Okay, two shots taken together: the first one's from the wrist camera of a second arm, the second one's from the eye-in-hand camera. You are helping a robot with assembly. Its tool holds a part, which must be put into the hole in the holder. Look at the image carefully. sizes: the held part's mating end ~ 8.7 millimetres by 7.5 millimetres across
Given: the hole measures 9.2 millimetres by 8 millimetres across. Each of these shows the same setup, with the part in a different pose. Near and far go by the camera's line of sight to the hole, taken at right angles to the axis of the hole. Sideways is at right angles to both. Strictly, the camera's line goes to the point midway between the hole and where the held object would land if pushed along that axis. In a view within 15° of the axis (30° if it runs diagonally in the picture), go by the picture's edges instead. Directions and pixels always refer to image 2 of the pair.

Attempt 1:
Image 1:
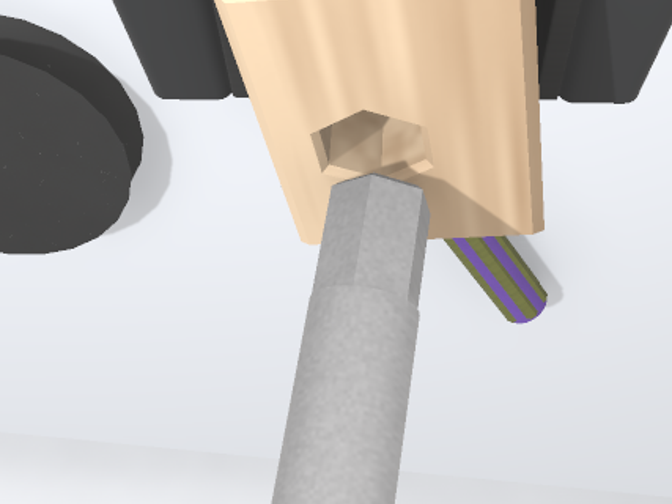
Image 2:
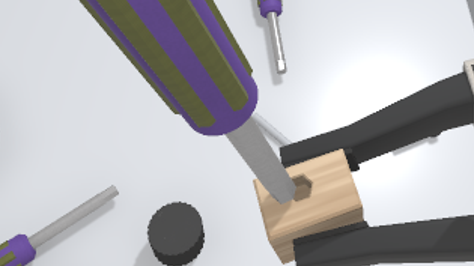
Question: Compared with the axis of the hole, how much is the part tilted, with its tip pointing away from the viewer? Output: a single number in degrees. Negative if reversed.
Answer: -8
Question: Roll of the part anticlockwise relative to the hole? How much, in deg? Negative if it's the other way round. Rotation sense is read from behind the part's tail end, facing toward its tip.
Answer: 2
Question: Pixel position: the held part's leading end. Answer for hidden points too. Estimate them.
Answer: [284, 192]
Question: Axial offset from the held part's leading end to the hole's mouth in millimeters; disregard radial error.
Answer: 0.8 mm

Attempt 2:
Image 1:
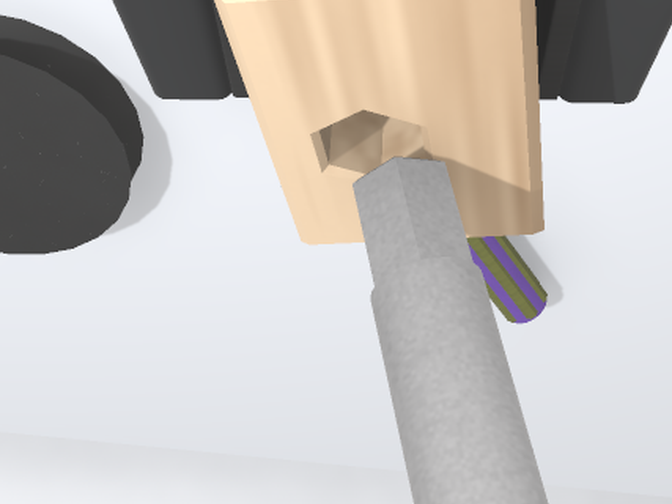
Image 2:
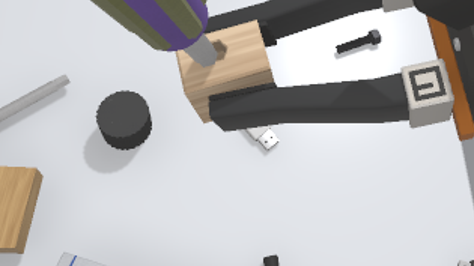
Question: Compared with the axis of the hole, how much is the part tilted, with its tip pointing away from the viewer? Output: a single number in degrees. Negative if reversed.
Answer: 12
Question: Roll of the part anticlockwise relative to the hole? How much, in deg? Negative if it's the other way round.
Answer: 0
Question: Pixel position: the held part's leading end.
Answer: [206, 56]
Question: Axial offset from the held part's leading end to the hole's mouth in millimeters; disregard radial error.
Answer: 0.9 mm

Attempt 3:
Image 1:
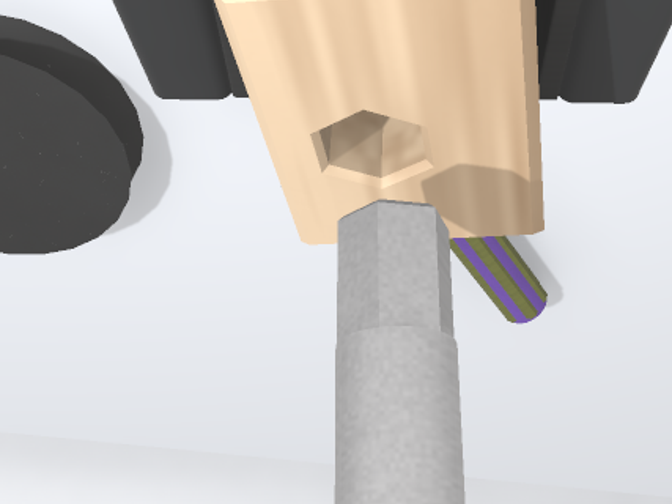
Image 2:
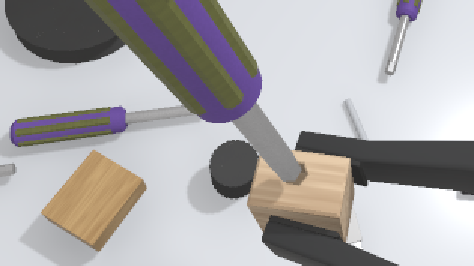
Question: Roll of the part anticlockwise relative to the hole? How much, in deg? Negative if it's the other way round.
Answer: 9
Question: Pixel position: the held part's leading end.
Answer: [290, 171]
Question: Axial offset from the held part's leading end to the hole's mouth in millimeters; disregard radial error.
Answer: 6.4 mm

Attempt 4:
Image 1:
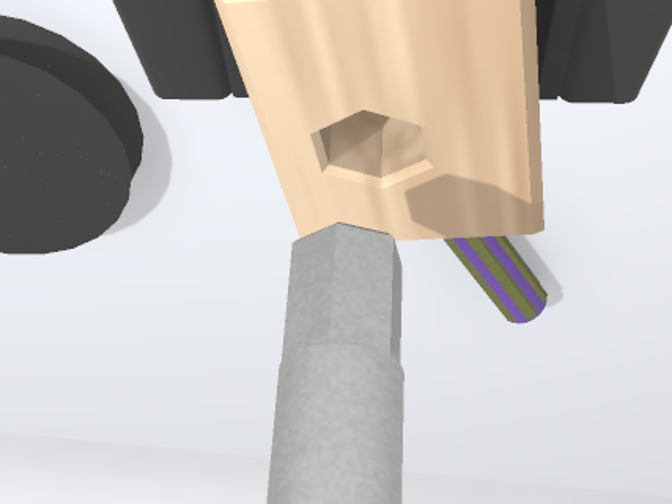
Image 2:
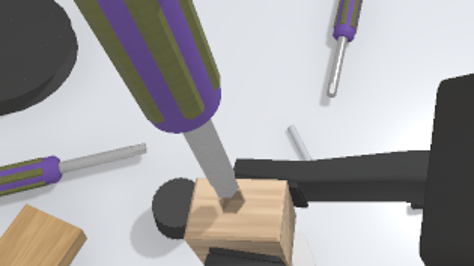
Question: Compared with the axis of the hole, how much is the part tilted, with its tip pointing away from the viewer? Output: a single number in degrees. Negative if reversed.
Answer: 0
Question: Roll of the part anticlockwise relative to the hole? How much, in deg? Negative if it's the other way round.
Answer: 2
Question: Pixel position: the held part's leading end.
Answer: [227, 187]
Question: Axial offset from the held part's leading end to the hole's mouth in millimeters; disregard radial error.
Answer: 8.9 mm

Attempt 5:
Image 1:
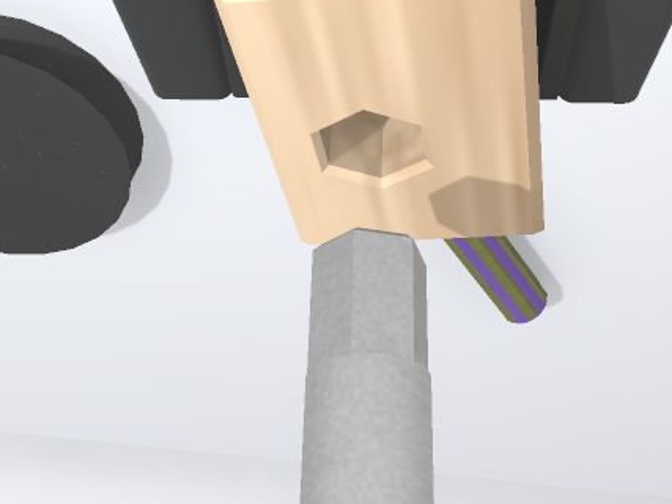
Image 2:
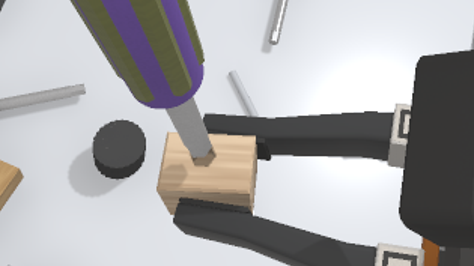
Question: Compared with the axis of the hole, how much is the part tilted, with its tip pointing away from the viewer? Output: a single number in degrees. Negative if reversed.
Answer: 0
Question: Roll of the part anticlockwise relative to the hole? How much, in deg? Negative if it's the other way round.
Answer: 7
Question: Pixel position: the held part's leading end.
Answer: [199, 147]
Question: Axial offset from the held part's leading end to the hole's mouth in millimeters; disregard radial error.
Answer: 9.2 mm

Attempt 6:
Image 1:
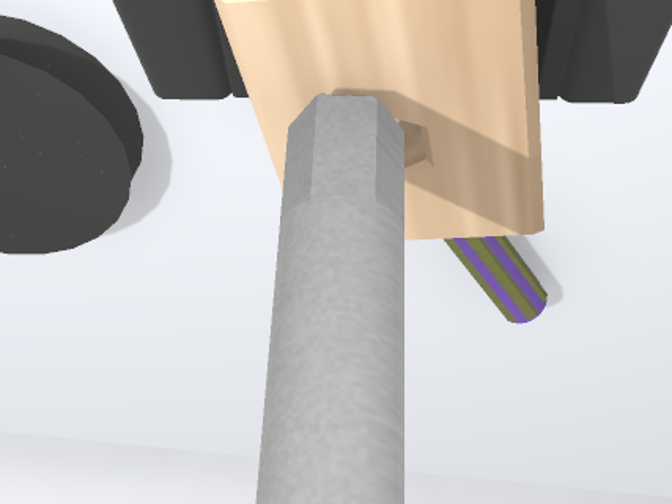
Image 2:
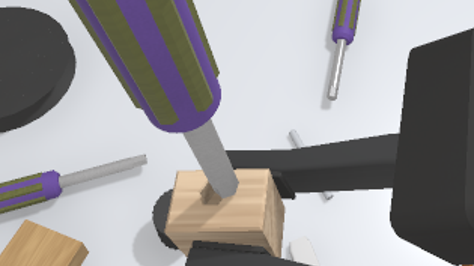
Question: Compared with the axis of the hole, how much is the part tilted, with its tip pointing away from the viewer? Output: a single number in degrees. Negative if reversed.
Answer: 3
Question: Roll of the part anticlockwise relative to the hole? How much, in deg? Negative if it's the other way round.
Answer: 20
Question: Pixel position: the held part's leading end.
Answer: [226, 187]
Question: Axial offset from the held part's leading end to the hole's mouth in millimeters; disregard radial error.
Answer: 1.1 mm
